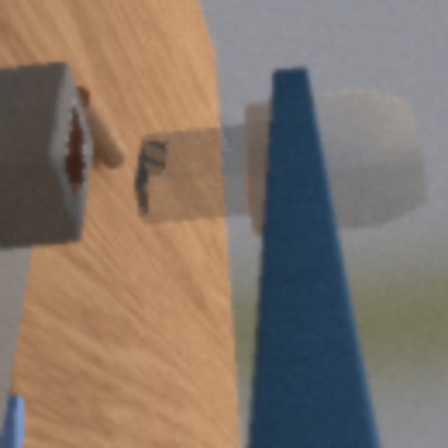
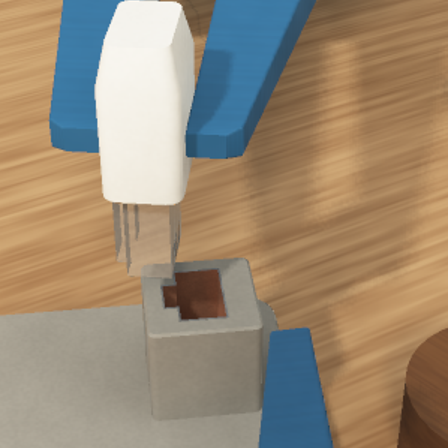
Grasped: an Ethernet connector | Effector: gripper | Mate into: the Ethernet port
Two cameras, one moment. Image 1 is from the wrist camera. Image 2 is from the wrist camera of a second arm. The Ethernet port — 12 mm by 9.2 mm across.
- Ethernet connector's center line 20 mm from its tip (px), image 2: (149,141)
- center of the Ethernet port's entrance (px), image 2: (199,294)
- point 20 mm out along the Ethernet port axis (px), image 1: (220,134)
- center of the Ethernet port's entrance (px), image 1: (74,150)
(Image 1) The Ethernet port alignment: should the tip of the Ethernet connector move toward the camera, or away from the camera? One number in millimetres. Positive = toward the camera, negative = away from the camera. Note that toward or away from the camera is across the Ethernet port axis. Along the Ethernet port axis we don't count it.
4.6
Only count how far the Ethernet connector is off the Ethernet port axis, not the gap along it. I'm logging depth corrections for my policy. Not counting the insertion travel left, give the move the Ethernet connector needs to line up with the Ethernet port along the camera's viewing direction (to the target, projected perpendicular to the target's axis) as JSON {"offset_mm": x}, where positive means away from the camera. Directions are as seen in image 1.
{"offset_mm": -4.6}
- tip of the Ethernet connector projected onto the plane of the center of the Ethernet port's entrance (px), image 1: (84,184)
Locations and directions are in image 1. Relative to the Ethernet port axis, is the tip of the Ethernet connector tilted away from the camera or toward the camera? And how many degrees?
0.0 degrees
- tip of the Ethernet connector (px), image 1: (141,178)
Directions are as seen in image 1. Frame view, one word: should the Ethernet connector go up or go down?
up
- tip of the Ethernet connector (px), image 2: (155,254)
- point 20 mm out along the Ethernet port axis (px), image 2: (197,186)
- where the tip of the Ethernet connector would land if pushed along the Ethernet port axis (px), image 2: (157,296)
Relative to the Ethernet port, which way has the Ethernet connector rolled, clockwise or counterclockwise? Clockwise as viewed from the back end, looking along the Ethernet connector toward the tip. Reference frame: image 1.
clockwise
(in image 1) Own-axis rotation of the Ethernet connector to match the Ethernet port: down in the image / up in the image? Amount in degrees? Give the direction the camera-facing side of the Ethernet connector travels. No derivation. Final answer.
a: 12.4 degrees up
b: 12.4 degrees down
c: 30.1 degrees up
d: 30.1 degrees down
b
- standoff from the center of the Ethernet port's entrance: 8.0 mm
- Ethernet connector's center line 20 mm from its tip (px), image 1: (285,164)
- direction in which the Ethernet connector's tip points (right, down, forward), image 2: [0.00, 0.80, 0.60]
